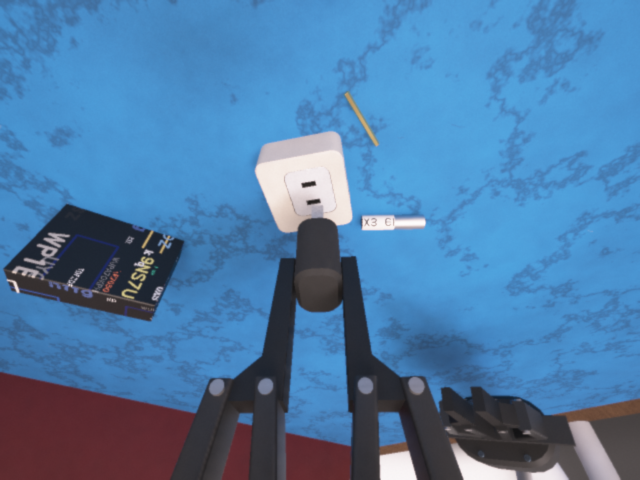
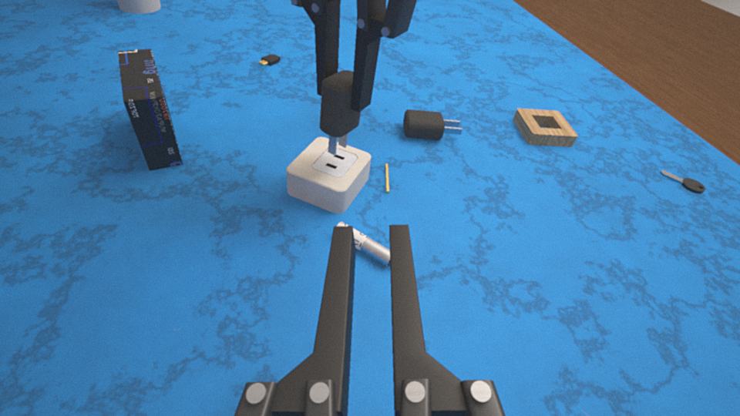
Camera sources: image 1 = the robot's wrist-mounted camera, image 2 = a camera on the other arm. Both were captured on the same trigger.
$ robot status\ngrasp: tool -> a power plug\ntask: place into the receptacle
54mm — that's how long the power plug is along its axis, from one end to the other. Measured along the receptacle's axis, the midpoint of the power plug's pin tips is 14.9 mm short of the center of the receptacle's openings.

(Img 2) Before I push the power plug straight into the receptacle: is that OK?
Not yet. Tilt the power plug's tail end 2 degrees left, pivoting on its tip. Turn it 9 degrees counterclockwise, as seen from its tail end. Move the power plug 0.08 cm left and 0.57 cm away from the camera. Then push it straight in.
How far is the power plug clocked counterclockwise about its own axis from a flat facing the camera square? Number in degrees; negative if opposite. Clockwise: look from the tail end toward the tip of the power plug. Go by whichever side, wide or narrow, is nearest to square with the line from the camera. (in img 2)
-33
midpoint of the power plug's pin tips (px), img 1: (318, 215)
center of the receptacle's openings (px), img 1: (311, 193)
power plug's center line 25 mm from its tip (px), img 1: (318, 246)
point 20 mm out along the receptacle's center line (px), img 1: (310, 215)
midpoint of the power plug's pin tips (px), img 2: (337, 150)
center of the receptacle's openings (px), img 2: (335, 161)
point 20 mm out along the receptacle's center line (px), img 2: (336, 139)
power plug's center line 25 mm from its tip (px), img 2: (340, 119)
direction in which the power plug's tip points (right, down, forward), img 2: [-0.15, 0.73, 0.67]
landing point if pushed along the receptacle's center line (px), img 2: (336, 166)
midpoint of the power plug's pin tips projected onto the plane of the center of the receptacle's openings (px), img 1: (318, 198)
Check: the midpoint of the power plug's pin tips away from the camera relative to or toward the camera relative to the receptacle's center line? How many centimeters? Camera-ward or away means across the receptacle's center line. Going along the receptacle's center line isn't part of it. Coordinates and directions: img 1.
away, 0.39 cm
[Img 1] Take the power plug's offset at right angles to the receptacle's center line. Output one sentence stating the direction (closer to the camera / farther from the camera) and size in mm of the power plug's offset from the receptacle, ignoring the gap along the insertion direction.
The power plug is 3.9 mm farther from the camera.
